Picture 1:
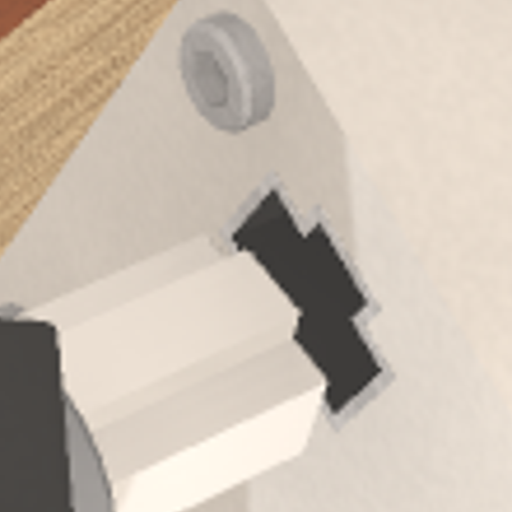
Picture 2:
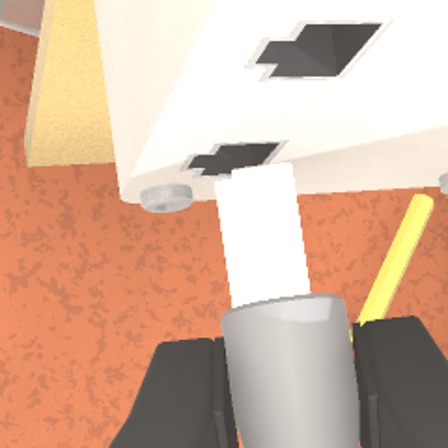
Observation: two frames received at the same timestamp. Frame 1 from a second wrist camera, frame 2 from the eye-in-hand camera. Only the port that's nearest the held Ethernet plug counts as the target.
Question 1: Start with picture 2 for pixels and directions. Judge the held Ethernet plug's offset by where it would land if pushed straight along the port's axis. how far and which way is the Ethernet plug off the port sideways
2.5 mm right
